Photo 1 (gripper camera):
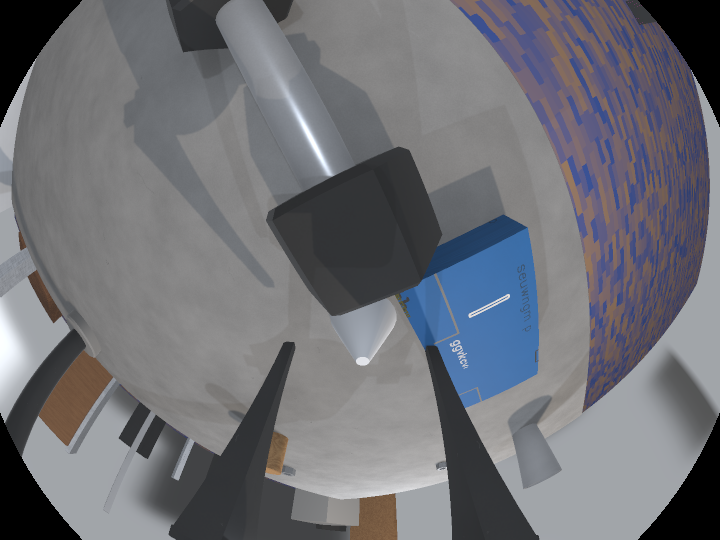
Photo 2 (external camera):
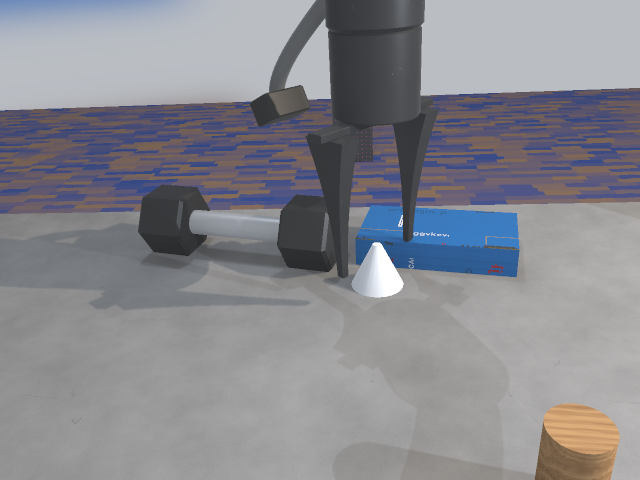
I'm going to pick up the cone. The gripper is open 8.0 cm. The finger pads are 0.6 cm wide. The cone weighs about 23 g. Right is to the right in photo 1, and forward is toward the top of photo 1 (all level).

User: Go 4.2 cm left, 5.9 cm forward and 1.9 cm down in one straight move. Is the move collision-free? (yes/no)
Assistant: no
